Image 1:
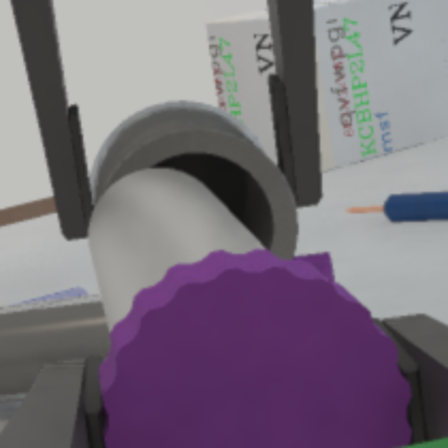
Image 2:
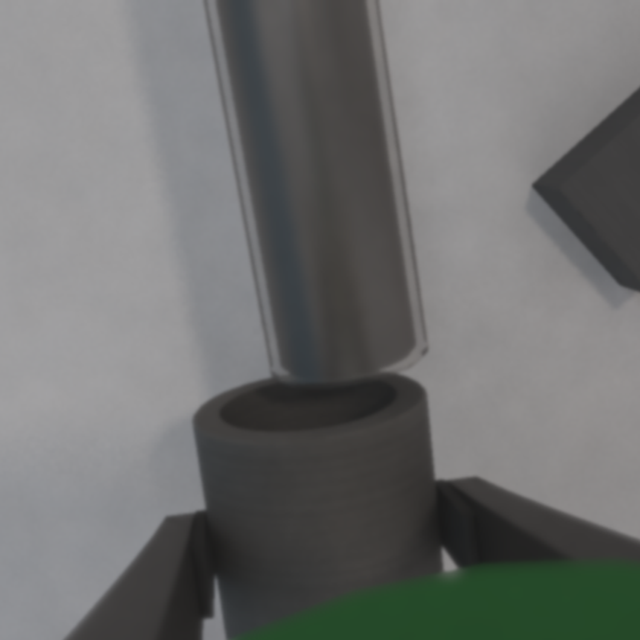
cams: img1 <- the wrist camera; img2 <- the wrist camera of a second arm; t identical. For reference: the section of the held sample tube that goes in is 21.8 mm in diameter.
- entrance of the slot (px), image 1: (195, 228)
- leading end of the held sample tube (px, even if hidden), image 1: (156, 235)
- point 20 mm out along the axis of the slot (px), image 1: (203, 246)
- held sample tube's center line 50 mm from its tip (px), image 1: (187, 291)
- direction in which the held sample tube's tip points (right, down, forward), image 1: [0.06, -0.14, 0.99]
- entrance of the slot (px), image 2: (306, 402)
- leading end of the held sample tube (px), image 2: (349, 365)
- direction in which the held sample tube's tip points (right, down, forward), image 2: [0.21, 0.94, 0.26]
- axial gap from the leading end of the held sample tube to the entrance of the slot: 4.5 mm
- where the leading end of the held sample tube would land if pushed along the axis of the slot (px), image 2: (353, 396)
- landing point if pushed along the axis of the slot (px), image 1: (155, 231)
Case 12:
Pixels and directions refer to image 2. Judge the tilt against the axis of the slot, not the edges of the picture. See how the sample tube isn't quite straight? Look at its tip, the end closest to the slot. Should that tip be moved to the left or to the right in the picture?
Left
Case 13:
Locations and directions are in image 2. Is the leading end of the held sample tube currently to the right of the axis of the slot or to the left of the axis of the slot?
right
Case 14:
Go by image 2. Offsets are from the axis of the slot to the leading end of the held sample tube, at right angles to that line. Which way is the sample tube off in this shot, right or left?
It's off to the right.
